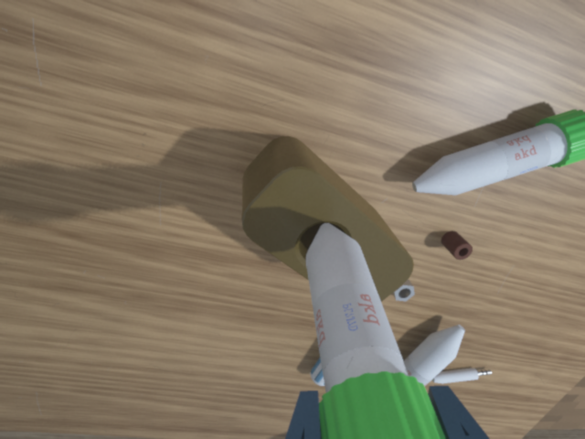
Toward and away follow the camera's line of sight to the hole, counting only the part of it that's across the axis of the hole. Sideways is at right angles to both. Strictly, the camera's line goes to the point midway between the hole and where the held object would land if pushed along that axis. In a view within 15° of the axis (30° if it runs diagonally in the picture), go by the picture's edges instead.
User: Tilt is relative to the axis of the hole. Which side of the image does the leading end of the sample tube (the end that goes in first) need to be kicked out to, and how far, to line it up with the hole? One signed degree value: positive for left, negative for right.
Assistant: 4.9°
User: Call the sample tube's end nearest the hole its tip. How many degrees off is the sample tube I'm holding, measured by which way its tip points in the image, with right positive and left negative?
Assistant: 4.9°
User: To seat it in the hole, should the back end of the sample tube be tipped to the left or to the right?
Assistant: right
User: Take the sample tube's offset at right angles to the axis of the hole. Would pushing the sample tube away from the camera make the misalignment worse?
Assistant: No
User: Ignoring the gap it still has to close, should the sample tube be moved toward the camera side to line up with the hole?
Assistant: No
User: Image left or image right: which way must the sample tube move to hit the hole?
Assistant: Image left
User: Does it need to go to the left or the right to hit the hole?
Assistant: left
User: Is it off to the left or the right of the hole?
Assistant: right
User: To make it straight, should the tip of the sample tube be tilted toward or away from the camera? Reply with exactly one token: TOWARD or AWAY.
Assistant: AWAY
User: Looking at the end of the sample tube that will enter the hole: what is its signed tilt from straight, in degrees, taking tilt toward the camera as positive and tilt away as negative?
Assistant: 4.0°
